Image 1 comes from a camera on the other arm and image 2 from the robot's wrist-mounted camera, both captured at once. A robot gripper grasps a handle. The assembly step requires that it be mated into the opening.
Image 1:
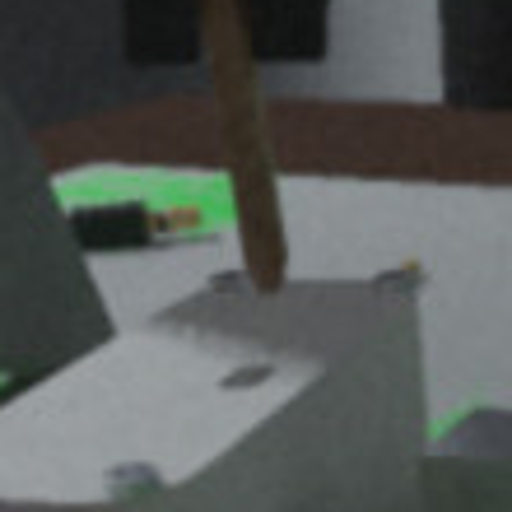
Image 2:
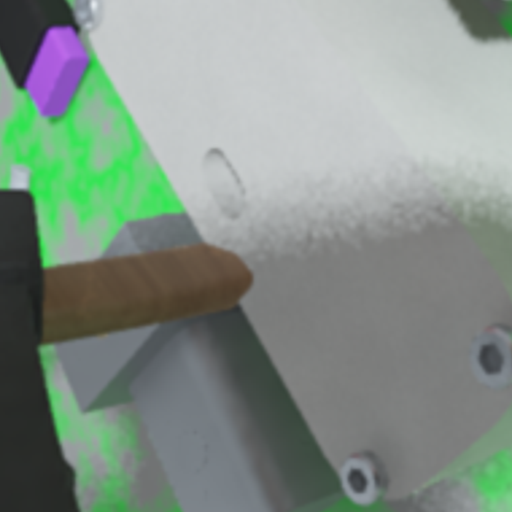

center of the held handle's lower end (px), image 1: [271, 288]
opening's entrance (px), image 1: [247, 377]
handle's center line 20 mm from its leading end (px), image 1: [247, 145]
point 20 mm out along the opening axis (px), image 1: [230, 230]
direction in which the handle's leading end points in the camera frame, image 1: [0.16, 0.93, 0.34]
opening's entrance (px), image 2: [223, 183]
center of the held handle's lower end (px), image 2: [238, 270]
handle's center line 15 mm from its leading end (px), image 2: [146, 288]
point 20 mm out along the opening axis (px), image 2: [103, 200]
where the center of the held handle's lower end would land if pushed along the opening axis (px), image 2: [285, 260]
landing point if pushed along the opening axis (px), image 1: [277, 343]
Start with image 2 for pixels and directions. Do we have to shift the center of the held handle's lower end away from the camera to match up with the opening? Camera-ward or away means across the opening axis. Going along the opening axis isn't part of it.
yes
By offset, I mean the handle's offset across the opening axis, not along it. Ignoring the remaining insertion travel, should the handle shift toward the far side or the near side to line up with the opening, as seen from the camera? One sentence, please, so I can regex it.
It should shift toward the far side.
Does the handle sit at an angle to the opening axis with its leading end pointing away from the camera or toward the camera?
away
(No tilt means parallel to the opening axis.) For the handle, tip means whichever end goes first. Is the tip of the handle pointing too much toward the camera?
No
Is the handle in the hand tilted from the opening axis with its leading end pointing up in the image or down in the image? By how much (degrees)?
0.9° down
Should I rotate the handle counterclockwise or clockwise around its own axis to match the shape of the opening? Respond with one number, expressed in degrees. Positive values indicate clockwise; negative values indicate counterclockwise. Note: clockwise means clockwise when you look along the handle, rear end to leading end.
11.1
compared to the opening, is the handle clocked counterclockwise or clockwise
counterclockwise
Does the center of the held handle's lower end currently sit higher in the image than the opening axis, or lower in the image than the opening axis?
lower
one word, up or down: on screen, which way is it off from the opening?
down
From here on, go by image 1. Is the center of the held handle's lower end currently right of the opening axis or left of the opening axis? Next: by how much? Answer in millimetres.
4.6 mm right
